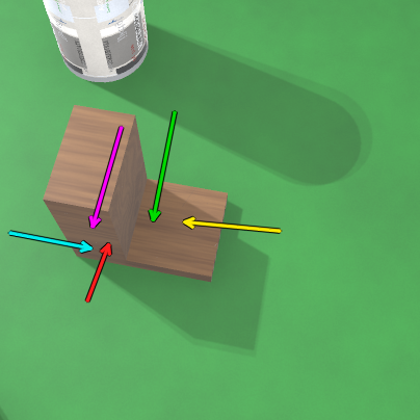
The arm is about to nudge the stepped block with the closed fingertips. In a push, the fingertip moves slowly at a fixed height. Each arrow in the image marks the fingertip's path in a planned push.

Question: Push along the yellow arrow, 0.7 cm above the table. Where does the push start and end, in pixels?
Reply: From [279, 230] to [184, 221]

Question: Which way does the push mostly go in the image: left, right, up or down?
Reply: left

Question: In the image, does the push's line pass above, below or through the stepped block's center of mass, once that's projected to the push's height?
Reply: Through it

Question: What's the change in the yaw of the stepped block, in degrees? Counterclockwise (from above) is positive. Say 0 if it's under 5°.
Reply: 0
